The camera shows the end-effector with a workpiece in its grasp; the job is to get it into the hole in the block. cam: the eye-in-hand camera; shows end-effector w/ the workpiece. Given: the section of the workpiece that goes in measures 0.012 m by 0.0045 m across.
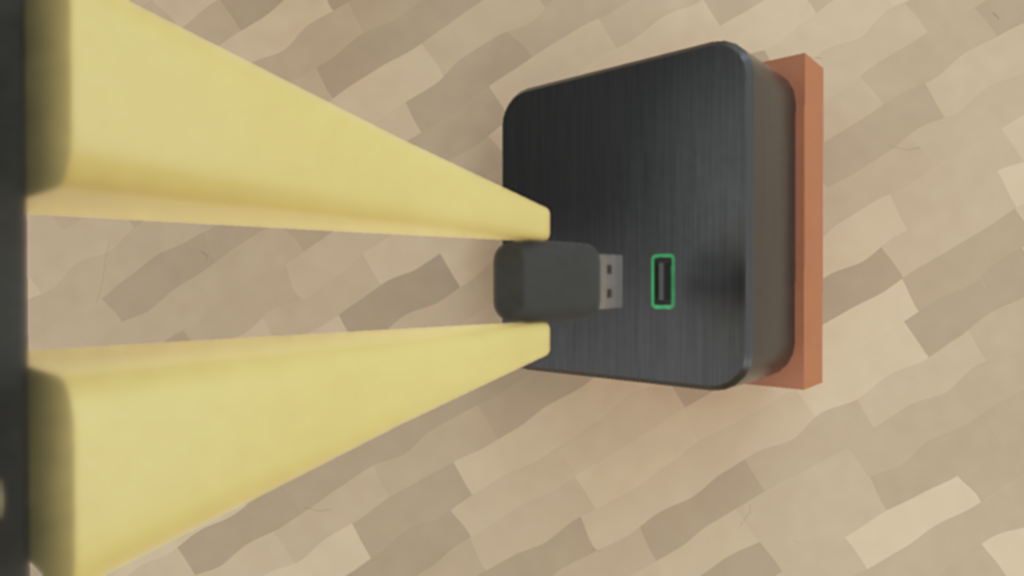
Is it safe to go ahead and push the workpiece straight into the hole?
Yes. It's lined up and straight, so guide it straight in.

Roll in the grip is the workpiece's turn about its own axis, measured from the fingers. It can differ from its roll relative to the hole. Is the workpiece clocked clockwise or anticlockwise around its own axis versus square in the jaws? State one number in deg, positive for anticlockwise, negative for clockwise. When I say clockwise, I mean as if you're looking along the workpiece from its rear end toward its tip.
0
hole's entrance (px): (662, 281)
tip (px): (614, 281)
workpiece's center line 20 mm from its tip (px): (562, 281)
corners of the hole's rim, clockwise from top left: (654, 257), (671, 256), (671, 305), (654, 305)
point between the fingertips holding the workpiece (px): (537, 281)
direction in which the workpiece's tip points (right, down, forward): [0.66, -0.01, 0.76]
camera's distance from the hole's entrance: 17.2 cm
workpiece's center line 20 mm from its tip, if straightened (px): (562, 281)
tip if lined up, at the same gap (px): (614, 281)
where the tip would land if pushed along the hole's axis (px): (662, 281)
